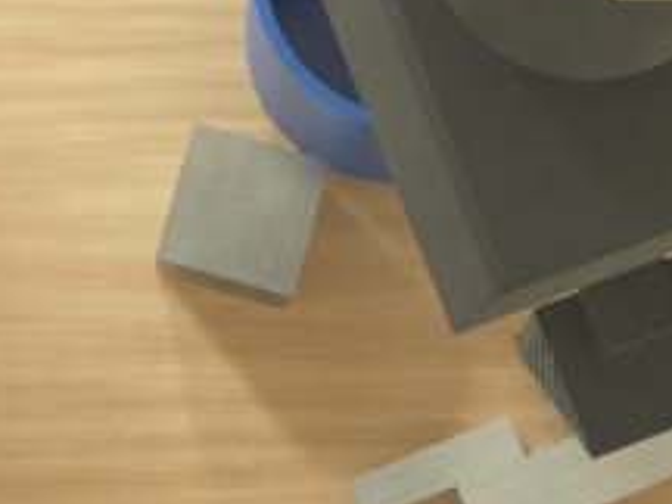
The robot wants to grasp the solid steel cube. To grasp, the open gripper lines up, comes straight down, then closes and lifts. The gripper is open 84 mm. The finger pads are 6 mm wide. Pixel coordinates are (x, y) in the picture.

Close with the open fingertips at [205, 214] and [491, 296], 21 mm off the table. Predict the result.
A finger hits the solid steel cube on the way in.
